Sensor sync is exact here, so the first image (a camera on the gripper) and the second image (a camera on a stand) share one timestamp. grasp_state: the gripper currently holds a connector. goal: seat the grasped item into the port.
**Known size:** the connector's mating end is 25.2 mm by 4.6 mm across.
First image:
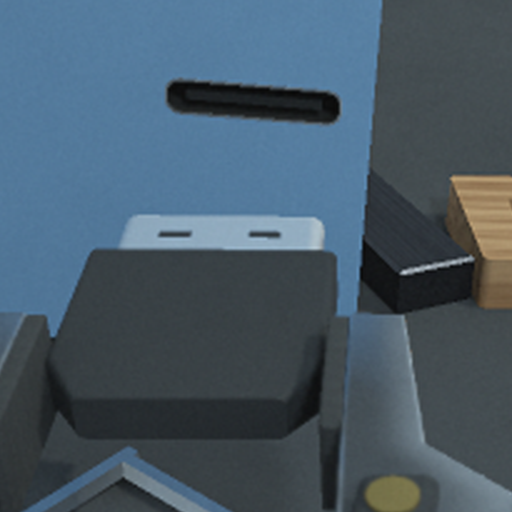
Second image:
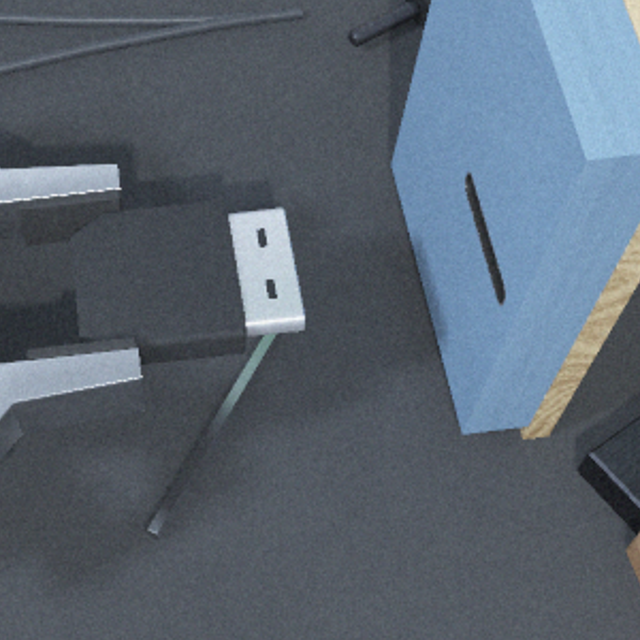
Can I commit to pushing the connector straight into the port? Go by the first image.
No. Swing the connector's rear end 2.2° toward the viewer, pivoting on its tip. Roll it 4.9° clockwise, as seen from its rear end. Move the connector 1 mm to the right and 4 mm toward the viewer. Then push it straight in.
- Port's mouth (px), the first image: [254, 102]
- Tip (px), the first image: [226, 230]
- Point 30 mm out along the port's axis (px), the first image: [237, 191]
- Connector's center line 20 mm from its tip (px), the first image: [205, 317]
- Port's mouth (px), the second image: [484, 237]
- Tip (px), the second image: [293, 267]
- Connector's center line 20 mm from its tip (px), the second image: [180, 280]
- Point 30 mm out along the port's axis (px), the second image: [312, 258]
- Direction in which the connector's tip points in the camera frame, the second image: [0.99, -0.11, -0.04]
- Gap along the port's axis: 33 mm
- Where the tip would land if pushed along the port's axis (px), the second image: [478, 244]
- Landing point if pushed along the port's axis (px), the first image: [245, 128]
